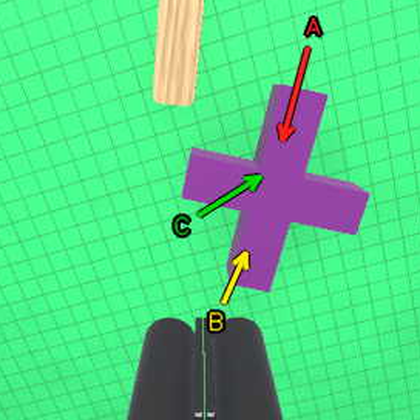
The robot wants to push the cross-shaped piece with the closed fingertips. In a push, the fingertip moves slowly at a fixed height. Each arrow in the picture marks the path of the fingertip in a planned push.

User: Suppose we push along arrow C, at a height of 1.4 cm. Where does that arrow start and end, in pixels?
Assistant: From (199, 214) to (259, 177)

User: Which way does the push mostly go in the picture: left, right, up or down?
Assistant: right

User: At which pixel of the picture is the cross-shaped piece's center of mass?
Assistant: (271, 189)

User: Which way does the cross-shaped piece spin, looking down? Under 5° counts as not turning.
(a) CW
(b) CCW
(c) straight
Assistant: a
